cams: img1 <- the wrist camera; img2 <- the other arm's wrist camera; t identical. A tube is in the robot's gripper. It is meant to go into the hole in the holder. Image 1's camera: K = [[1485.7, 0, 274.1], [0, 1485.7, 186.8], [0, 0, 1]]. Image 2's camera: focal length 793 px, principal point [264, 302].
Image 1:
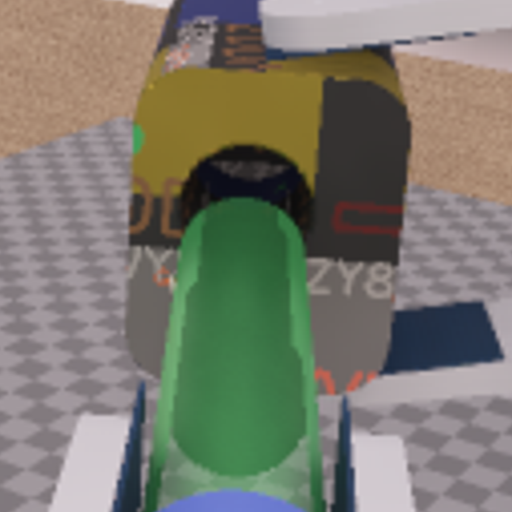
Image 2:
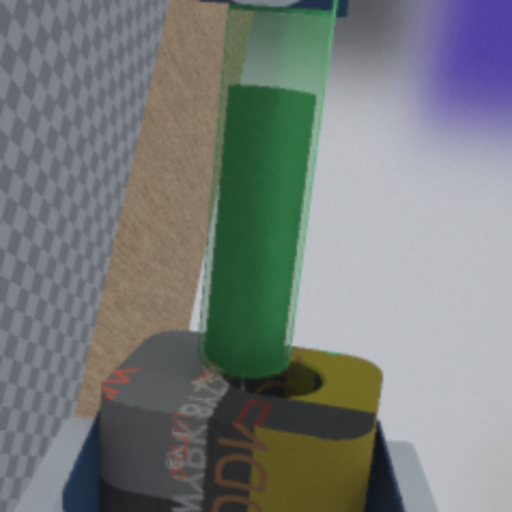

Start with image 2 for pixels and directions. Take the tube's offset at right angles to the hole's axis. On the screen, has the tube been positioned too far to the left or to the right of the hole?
It has been positioned too far to the left.

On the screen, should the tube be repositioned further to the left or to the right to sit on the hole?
It should be repositioned further to the right.

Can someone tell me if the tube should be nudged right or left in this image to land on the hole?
It should be nudged right.

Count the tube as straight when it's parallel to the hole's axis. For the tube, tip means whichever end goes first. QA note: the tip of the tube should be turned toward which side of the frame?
Right

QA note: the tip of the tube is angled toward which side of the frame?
Left

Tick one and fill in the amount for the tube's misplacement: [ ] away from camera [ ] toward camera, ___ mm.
Away from camera, 1.1 mm
